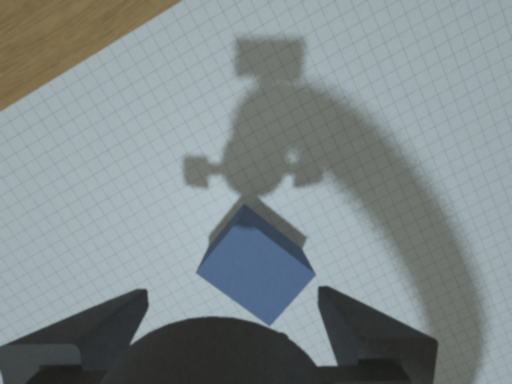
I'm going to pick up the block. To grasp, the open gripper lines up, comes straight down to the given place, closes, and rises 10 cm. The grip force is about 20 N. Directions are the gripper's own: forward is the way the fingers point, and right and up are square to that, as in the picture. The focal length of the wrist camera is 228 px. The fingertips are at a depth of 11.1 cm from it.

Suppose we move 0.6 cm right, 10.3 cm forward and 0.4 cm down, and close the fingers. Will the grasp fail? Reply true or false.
true

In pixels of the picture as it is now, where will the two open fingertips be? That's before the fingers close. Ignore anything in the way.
[205, 234] and [293, 233]

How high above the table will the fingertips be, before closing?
3.5 cm
